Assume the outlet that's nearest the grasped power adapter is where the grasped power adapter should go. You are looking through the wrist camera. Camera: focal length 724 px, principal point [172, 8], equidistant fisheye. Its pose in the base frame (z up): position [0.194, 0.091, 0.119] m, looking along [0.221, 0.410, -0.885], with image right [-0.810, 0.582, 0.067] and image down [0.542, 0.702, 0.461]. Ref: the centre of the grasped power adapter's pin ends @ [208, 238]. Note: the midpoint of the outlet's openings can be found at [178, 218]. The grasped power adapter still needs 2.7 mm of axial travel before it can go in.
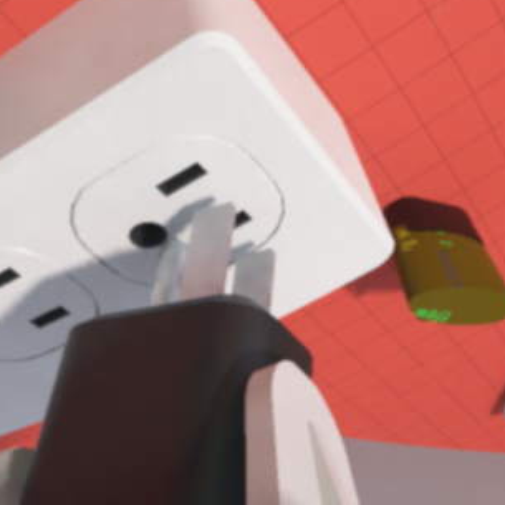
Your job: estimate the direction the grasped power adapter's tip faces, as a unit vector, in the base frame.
[-0.28, 0.01, -0.96]
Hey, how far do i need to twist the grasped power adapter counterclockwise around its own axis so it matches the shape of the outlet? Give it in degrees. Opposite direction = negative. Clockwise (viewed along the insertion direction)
3
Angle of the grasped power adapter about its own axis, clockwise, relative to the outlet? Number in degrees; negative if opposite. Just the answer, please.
3
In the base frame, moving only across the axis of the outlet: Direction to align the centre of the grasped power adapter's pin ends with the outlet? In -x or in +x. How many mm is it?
+x, 2.5 mm
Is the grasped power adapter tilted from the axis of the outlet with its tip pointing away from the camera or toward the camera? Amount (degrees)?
toward, 8°
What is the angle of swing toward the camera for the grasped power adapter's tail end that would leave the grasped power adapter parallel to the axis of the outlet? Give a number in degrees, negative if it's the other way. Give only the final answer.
8
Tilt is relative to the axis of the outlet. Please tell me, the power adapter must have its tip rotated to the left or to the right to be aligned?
To the left.
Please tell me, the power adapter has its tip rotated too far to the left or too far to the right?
Too far to the right.
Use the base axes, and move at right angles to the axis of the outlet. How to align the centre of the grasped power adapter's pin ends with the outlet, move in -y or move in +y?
-y
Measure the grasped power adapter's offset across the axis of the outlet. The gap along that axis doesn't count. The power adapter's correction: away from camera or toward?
Toward the camera.
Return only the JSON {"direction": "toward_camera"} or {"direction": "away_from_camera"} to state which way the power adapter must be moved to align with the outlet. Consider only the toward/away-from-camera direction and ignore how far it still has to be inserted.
{"direction": "toward_camera"}
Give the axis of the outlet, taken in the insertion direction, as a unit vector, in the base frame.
[0.00, 0.00, -1.00]
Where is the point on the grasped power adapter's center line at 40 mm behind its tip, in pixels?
[164, 484]
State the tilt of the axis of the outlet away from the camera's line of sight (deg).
44°
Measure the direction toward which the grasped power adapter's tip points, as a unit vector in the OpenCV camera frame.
[0.16, -0.59, 0.79]
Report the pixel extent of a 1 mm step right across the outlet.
6.4
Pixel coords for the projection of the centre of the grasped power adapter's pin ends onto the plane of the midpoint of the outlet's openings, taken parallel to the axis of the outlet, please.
[206, 226]
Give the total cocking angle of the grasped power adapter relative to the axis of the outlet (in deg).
16°
